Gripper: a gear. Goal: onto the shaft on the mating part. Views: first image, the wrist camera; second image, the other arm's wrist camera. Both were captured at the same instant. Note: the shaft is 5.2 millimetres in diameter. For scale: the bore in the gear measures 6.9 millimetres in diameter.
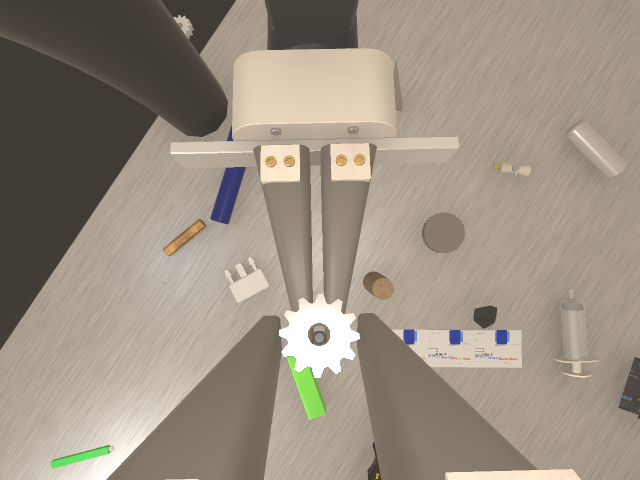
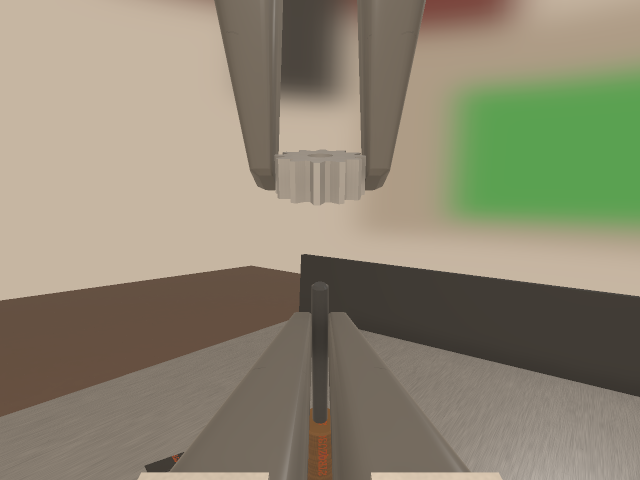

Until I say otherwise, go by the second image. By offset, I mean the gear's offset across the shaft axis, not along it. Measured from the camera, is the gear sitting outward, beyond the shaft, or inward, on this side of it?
Outward
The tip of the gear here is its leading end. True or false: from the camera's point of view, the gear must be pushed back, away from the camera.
False
